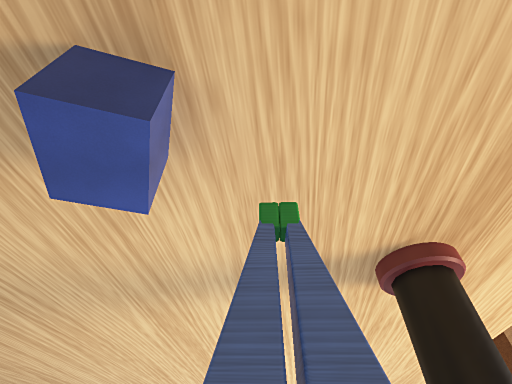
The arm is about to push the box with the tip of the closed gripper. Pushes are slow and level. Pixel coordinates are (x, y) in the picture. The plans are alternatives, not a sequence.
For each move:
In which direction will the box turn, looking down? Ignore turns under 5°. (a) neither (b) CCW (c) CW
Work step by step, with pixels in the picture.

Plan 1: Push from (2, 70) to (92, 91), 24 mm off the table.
Center of mass: (113, 133)
Looking along the push, its line passes 21 mm left of the center of mass.
Pushing on the left turns it clockwise.
Answer: c

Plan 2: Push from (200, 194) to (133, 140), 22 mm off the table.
Center of mass: (113, 133)
The line of the push goes through the center of mass.
The fingertip meets that side 38° from head-on, so it slides along it, and the force ends up left of the center of mass.
That turns it clockwise.
Answer: c

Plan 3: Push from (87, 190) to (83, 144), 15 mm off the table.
Center of mass: (113, 133)
Looking along the push, its line passes 23 mm left of the center of mass.
Pushing on the left turns it clockwise.
Answer: c

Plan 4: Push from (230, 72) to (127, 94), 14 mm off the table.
Center of mass: (113, 133)
Looking along the push, its line passes 15 mm right of the center of mass.
Pushing on the right turns it counterclockwise.
Answer: b

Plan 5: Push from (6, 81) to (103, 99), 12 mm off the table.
Center of mass: (113, 133)
Looking along the push, its line passes 11 mm left of the center of mass.
Pushing on the left turns it clockwise.
Answer: c

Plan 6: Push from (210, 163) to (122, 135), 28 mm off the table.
Center of mass: (113, 133)
The line of the push goes through the center of mass.
That leaves almost no lever to turn it.
Answer: a
